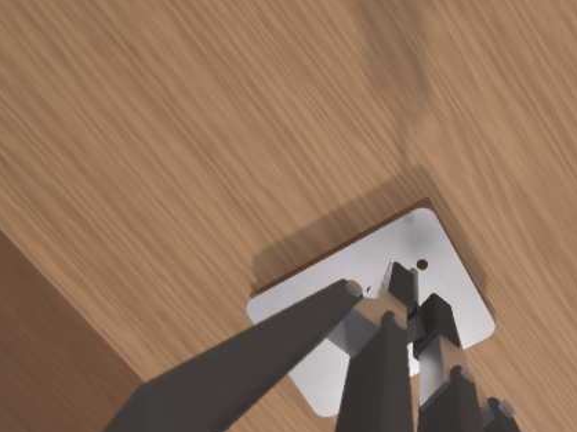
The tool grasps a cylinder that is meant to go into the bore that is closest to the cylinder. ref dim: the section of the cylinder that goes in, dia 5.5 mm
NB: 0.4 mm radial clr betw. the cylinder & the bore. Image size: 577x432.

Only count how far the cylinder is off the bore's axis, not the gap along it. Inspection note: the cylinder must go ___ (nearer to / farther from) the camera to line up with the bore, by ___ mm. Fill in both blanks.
Farther from, 1.7 mm
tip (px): (412, 273)
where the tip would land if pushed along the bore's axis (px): (412, 262)
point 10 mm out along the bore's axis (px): (422, 270)
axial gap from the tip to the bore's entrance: 18.2 mm
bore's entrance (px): (422, 264)
